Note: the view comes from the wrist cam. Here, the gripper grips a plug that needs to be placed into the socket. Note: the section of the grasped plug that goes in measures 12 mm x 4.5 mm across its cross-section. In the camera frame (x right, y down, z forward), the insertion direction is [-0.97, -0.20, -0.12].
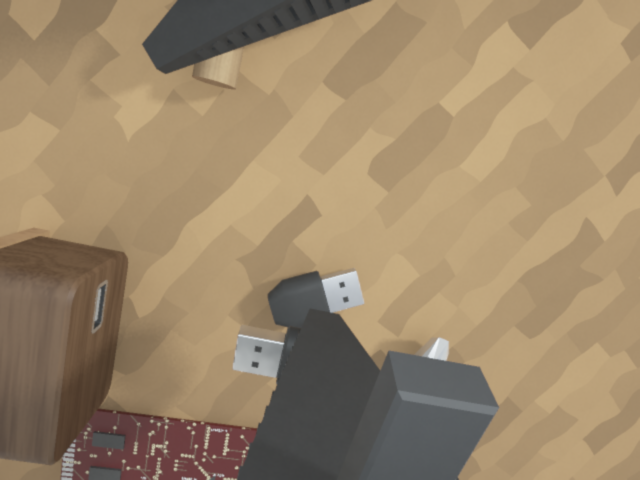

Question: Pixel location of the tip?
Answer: [236, 347]

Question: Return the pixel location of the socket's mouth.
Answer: [99, 306]

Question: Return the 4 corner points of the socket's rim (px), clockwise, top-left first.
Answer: [98, 288], [106, 283], [100, 323], [93, 330]

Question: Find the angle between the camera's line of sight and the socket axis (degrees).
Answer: 72 degrees

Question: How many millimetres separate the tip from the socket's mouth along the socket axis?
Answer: 40 mm

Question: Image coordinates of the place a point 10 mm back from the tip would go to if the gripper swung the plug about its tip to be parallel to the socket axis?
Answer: [274, 353]

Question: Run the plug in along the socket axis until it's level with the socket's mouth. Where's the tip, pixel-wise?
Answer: [76, 319]

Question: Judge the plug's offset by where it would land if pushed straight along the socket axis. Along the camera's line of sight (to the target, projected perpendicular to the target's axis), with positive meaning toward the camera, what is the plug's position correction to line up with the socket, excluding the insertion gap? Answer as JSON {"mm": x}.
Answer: {"mm": -14}

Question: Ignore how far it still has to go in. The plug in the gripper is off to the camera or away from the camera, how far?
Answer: To the camera, 14 mm.

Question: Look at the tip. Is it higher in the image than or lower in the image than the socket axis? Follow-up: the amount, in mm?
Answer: lower, 4 mm

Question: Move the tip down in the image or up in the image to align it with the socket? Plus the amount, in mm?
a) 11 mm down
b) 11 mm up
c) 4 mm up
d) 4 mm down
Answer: c

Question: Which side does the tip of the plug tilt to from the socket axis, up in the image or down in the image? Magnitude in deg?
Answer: up, 1 degree

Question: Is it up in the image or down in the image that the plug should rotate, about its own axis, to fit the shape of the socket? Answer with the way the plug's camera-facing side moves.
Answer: up

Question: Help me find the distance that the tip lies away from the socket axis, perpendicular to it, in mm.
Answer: 14 mm
